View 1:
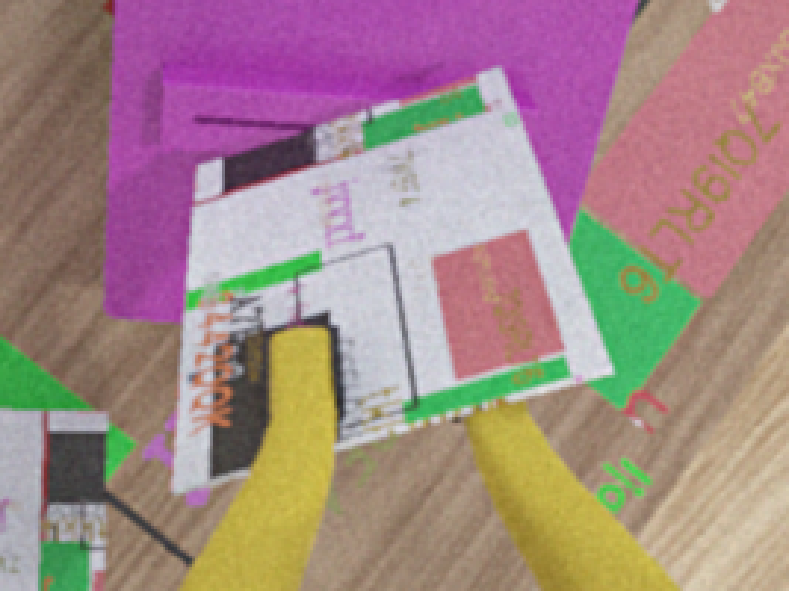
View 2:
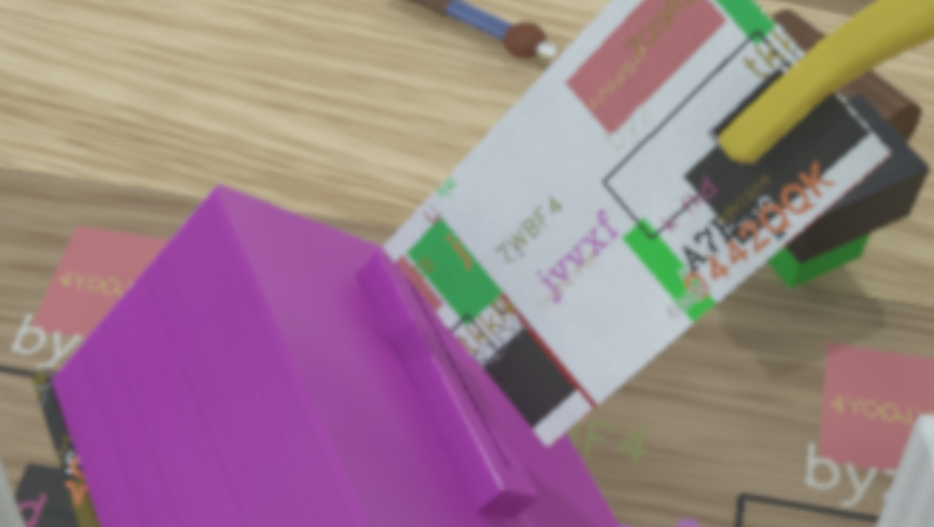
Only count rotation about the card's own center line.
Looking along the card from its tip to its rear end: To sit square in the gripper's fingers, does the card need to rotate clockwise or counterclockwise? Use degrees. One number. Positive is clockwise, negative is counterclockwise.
-20.0
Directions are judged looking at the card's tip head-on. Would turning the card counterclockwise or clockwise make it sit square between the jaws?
counterclockwise
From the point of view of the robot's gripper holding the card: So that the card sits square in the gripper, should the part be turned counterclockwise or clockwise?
clockwise
